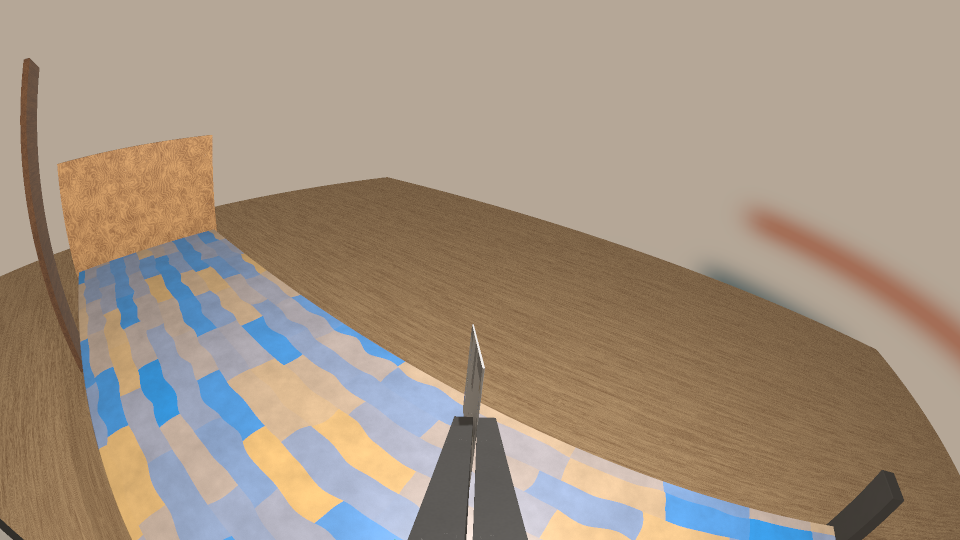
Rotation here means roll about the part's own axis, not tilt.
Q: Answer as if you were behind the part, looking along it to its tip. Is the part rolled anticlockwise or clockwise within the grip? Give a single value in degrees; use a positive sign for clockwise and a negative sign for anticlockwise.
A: 4

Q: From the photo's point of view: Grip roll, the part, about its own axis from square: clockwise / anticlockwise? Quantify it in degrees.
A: Clockwise, 4 degrees
